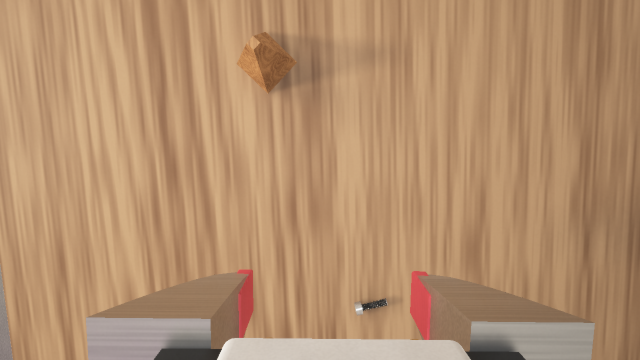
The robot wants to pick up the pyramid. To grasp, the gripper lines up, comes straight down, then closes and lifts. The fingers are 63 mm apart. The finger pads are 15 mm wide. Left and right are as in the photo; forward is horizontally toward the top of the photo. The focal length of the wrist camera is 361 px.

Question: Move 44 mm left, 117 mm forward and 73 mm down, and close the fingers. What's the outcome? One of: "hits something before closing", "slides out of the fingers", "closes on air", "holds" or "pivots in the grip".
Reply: holds

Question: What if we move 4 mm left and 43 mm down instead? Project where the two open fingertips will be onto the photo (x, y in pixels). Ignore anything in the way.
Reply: (260, 256) and (381, 257)

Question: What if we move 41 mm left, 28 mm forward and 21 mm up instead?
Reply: (117, 235) and (306, 237)

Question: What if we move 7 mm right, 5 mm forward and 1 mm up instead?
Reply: (270, 279) and (429, 281)

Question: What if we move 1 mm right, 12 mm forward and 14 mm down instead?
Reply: (261, 250) and (405, 252)

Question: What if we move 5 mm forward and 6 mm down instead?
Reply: (255, 273) and (407, 275)

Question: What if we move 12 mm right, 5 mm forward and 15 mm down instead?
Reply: (286, 264) and (429, 266)

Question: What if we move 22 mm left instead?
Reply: (197, 290) and (354, 292)
